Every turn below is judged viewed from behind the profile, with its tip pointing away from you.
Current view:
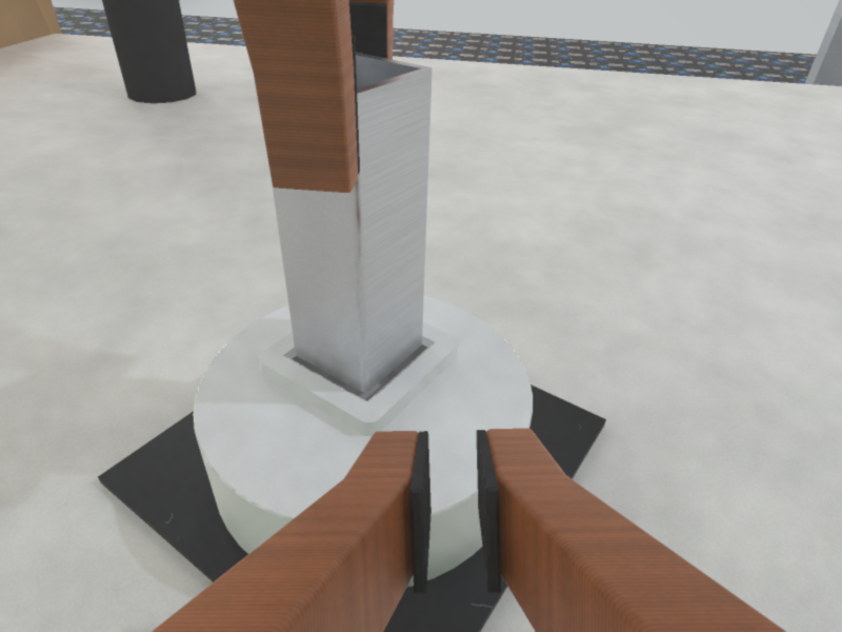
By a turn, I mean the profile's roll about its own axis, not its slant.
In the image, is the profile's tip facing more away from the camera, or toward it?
away
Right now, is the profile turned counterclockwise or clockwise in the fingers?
clockwise
